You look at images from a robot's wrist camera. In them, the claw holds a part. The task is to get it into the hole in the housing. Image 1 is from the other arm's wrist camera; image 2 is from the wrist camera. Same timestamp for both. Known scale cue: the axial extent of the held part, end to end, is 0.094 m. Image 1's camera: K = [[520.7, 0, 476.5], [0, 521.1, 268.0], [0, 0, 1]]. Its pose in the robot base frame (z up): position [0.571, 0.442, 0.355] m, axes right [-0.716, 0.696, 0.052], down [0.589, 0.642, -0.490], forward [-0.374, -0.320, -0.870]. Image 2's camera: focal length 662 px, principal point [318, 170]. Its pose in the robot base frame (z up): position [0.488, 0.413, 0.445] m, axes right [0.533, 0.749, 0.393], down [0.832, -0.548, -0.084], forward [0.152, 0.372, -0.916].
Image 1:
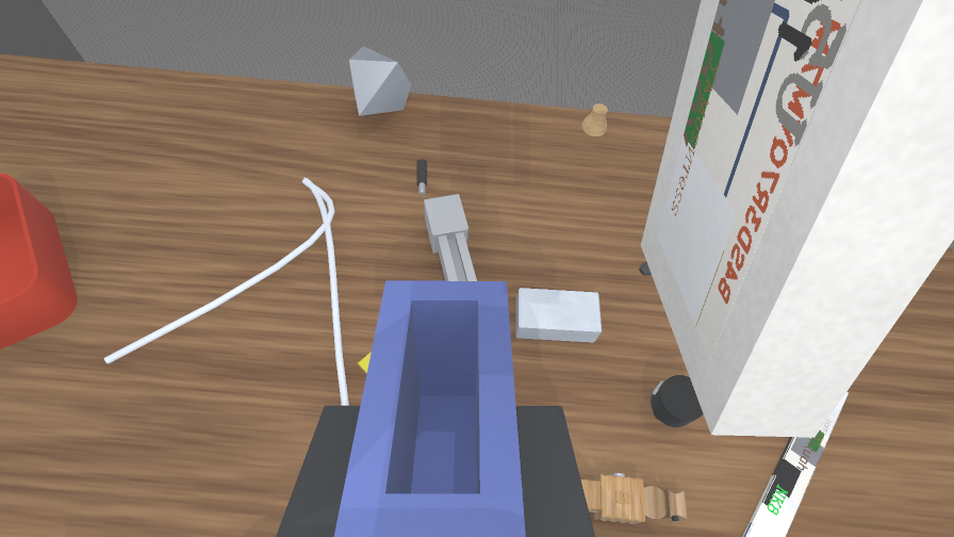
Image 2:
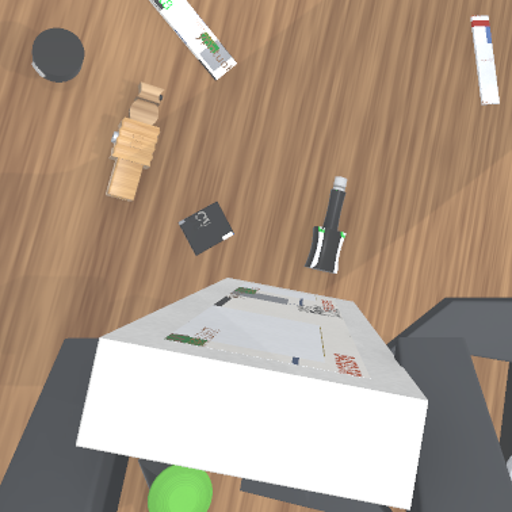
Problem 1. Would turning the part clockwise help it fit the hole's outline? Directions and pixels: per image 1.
No.
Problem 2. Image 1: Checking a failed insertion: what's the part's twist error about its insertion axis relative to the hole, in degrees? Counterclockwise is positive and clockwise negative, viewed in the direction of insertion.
-2°
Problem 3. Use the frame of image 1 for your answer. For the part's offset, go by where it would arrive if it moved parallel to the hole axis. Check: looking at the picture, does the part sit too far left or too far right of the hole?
Too far right
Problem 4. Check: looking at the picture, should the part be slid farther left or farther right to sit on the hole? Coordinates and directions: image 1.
Farther left
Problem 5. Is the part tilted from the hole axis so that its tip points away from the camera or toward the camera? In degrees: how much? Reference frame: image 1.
0°
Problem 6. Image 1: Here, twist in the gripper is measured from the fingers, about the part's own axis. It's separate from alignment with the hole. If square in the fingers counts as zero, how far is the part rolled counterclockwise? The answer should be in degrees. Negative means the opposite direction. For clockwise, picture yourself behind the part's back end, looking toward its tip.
-11
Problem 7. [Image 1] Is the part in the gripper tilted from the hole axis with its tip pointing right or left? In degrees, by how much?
Right, 1°
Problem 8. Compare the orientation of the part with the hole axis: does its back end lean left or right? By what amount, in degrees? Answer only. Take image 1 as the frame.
Left, 1°
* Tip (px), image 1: [710, 323]
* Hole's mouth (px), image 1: [439, 380]
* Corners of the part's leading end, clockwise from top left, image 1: [640, 246], [709, 247], [813, 438], [710, 435]
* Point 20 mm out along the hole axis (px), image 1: [433, 255]
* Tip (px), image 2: [286, 309]
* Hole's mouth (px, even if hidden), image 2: [263, 434]
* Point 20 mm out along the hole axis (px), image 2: [257, 461]
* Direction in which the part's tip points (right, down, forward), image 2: [-0.02, 0.10, 0.99]
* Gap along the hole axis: 11.3 mm
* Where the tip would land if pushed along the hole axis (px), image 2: [287, 305]
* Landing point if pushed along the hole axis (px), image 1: [683, 387]
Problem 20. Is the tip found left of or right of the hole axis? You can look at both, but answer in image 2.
Right
